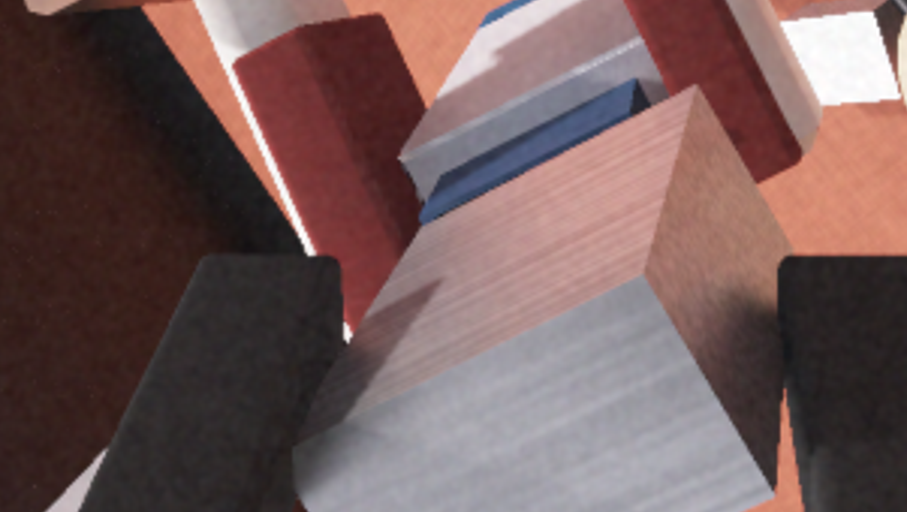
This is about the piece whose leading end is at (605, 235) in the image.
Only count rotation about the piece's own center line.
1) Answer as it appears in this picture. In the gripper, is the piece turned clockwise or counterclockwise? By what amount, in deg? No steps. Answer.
30.5° counterclockwise

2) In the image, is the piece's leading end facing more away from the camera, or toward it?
Away
